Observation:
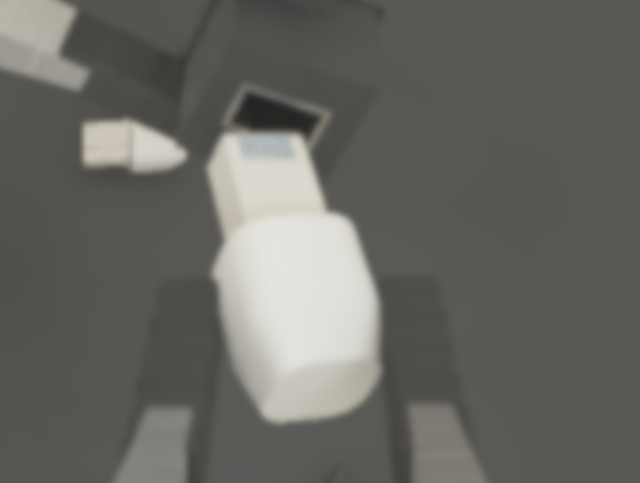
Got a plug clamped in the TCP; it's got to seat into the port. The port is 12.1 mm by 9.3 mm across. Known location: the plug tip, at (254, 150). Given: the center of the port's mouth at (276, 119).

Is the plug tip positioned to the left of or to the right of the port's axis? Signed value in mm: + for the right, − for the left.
-3
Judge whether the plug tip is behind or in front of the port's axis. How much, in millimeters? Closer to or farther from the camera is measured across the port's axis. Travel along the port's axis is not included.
1 mm behind
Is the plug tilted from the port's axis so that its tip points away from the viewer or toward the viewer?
Toward
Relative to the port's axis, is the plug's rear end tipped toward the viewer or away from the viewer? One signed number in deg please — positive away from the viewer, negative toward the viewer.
6
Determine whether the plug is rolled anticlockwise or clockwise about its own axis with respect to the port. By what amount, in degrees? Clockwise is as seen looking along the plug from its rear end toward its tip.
3° anticlockwise
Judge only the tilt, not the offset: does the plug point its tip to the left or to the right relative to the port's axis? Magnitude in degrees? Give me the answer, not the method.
17° left
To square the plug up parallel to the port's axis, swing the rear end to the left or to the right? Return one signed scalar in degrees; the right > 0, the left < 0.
-17
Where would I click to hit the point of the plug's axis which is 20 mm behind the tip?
(292, 285)
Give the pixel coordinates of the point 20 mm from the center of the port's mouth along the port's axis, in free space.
(270, 240)
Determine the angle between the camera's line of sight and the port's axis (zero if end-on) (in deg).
46
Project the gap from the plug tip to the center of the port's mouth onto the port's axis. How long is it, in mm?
5 mm
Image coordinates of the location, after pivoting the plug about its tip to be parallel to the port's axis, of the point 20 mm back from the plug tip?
(245, 280)
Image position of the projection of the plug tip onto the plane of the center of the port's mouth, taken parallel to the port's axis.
(256, 120)
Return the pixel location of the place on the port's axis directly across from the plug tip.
(274, 148)
